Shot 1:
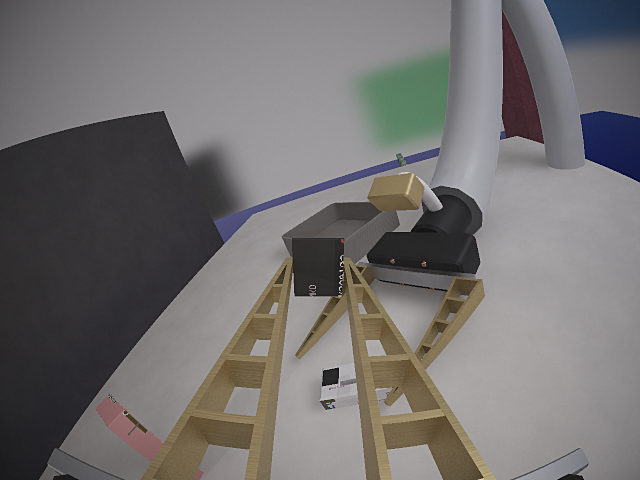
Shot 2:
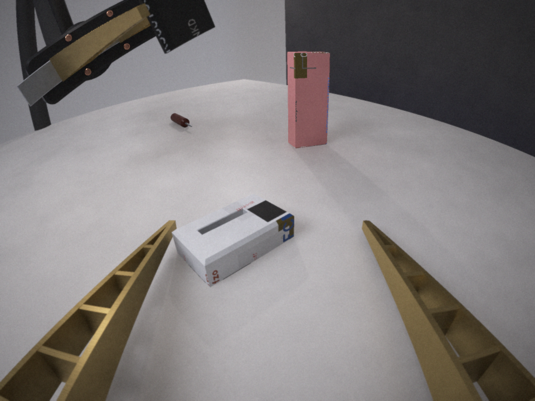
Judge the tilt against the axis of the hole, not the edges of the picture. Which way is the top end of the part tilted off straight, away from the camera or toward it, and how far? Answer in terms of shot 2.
Toward the camera, 10.4 degrees

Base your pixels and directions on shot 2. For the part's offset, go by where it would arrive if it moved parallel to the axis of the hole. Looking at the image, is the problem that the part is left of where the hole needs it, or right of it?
It's left of it.

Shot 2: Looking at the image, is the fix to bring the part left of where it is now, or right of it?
The fix is to bring it right.

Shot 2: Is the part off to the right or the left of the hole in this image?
The left

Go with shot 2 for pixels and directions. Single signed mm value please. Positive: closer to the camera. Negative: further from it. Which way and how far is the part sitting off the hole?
-4.3

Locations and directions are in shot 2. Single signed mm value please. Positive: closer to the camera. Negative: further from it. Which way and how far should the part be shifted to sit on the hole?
4.3

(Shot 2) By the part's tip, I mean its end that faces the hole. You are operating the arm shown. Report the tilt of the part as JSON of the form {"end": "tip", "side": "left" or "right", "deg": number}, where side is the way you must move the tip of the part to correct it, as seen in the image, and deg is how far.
{"end": "tip", "side": "left", "deg": 18.4}

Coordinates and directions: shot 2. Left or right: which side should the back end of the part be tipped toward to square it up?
Right

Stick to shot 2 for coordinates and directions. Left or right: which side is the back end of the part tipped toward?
Left
